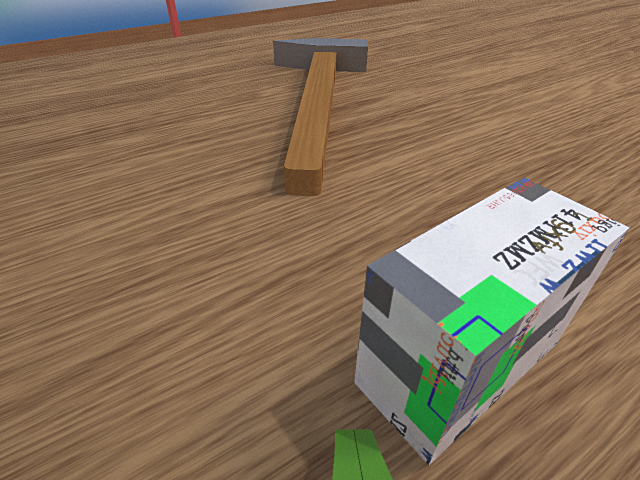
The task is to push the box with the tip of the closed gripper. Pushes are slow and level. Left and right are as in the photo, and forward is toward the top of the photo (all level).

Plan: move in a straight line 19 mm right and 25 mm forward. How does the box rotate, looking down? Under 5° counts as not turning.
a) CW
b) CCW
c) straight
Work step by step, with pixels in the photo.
The push goes from [353, 436] to [403, 363].
In the photo, it goes mostly up.
The center of mass is at [479, 312]. Projected to the push's height, it's at [466, 344].
The push's line passes left of the center of mass.
Pushing up, left of the center of mass, turns it clockwise.
Answer: a
